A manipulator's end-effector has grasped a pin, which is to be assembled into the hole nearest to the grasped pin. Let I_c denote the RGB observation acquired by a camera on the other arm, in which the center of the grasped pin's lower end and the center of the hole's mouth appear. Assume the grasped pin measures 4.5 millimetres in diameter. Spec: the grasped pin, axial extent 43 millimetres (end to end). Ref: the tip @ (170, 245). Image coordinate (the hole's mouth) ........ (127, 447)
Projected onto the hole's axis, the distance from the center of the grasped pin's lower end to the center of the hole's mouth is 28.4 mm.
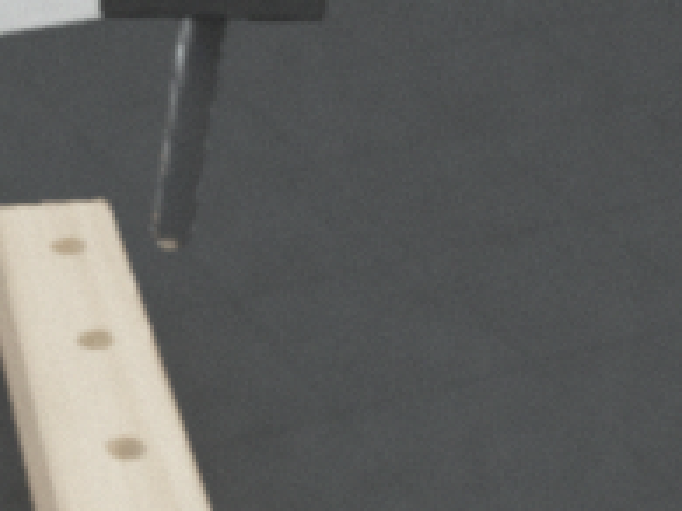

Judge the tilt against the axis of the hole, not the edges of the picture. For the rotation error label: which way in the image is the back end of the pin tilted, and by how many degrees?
Right, 5.3°
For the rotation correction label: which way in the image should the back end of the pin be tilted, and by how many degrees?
Left, 5.3°
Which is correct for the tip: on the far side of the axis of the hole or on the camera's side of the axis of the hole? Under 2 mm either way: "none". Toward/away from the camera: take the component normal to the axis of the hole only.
none
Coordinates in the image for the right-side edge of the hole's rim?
(147, 448)
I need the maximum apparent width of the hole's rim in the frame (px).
41 px
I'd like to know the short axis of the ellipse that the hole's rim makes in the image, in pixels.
24 px
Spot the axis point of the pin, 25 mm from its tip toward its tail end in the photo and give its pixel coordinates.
(203, 31)
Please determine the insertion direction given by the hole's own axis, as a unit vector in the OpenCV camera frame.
[-0.01, 0.74, 0.68]
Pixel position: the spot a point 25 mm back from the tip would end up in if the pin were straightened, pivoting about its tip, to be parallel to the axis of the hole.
(181, 29)
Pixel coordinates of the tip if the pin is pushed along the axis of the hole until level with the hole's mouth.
(160, 451)
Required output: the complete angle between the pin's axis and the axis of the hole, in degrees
5.3 degrees
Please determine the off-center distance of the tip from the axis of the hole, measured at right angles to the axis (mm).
4 mm
